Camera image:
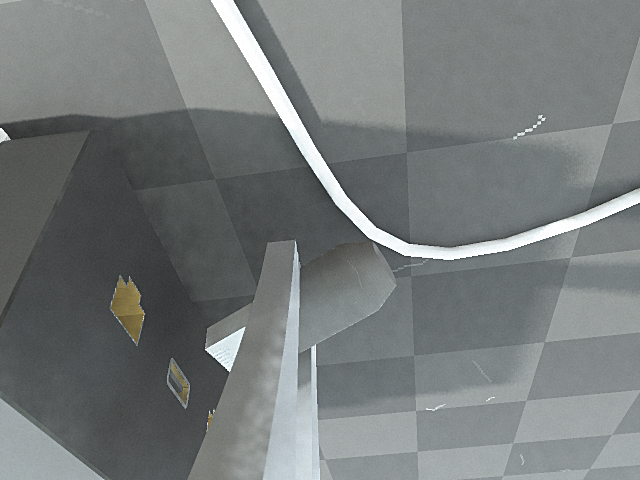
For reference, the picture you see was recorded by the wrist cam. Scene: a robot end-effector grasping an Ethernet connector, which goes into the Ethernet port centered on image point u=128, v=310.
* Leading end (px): [221, 354]
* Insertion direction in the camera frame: [-0.99, 0.11, 0.07]
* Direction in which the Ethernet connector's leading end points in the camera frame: [-0.84, 0.50, 0.20]
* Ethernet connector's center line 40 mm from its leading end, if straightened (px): [401, 337]
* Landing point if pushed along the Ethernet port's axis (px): [166, 359]
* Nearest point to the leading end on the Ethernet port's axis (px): [192, 304]
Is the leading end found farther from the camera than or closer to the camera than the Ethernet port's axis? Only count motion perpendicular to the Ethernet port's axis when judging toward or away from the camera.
Farther
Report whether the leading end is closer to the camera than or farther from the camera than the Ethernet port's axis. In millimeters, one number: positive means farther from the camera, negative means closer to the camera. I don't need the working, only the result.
+17.7
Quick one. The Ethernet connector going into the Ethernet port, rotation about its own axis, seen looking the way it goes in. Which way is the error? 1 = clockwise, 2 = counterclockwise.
1
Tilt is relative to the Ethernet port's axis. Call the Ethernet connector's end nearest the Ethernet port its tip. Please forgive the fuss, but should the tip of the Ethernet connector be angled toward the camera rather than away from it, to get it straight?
Yes
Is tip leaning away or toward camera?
away
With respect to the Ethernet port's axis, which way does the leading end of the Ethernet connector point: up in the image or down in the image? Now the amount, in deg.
Down, 22.2°
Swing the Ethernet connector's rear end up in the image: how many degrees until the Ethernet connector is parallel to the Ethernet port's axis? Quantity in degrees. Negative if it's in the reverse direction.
-22.2
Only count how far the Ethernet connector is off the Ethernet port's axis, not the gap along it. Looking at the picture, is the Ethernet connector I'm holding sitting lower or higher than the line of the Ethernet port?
lower
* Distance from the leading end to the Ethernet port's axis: 20.7 mm
